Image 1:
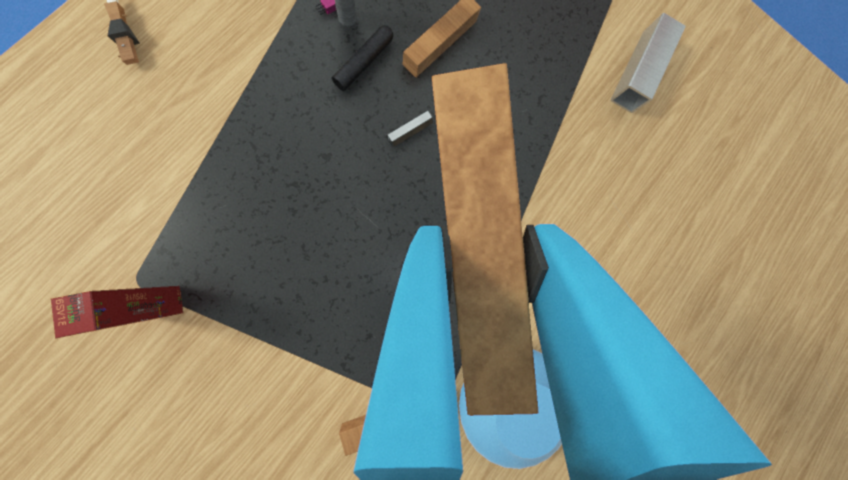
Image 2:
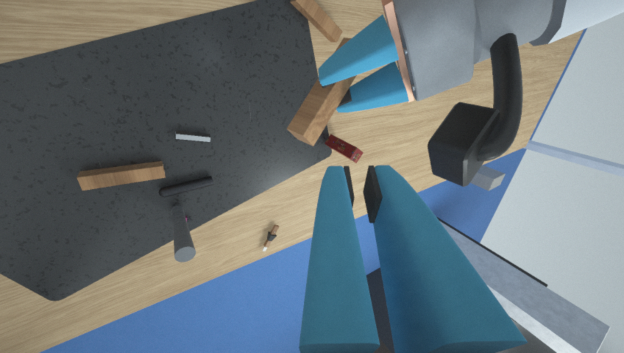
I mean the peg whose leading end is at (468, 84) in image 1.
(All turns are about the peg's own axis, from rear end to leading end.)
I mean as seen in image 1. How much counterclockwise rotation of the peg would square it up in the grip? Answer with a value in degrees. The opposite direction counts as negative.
-7
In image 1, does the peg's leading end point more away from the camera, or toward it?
away
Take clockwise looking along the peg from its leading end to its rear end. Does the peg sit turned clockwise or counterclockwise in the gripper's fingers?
clockwise
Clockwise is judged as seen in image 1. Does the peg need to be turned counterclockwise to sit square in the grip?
no
